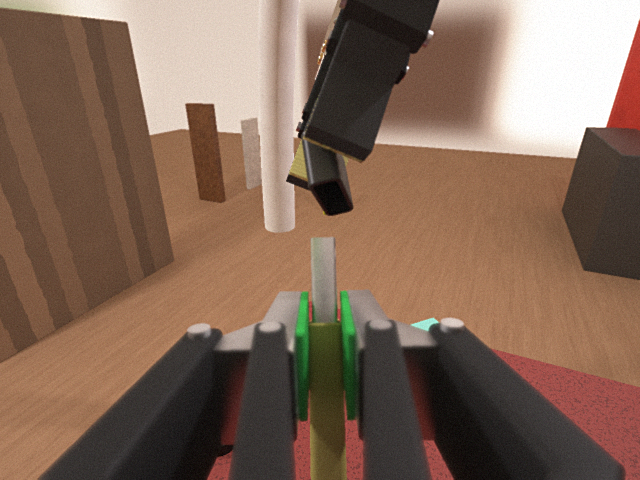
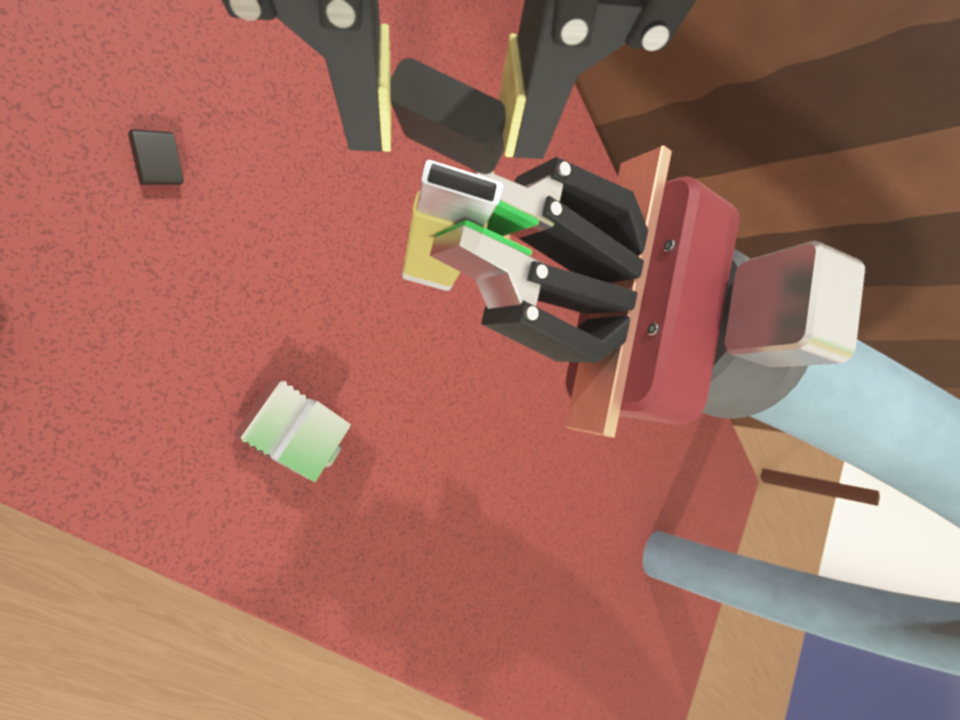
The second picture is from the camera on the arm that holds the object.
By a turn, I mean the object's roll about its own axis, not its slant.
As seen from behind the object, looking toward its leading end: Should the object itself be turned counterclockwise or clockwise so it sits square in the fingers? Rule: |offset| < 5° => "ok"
Counterclockwise
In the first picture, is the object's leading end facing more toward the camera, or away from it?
Toward
